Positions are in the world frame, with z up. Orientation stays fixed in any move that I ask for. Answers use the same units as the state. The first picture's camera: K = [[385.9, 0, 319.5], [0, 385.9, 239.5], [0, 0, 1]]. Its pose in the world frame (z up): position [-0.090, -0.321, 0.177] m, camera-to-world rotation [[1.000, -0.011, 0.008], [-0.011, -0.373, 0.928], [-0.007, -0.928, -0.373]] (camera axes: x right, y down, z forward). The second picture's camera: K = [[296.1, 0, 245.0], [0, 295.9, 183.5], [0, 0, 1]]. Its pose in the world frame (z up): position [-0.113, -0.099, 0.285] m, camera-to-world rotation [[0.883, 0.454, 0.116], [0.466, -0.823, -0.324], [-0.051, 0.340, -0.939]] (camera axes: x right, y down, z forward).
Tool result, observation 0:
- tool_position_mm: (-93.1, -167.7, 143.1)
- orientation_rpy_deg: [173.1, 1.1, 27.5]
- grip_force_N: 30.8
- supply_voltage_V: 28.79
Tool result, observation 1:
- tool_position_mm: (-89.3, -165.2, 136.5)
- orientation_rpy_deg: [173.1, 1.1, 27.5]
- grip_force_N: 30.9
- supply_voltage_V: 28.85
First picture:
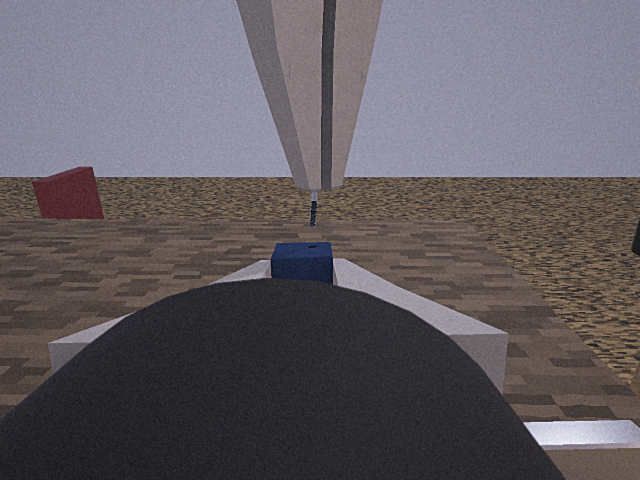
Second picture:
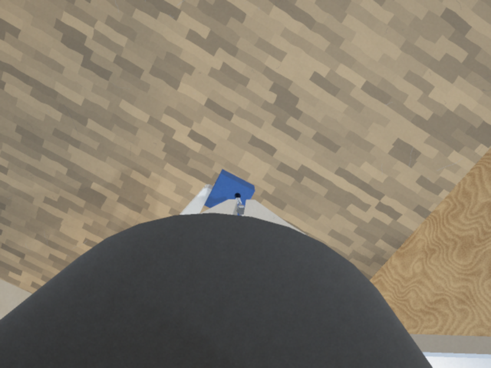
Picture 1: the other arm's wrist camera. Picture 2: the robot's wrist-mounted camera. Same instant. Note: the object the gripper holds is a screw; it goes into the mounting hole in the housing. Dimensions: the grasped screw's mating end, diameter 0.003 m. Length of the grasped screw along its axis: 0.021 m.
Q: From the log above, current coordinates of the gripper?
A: (-89.3, -165.2, 136.5)
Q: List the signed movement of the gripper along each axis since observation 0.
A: (3.8, 2.5, -6.6)
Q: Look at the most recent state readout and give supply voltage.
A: 28.85 V
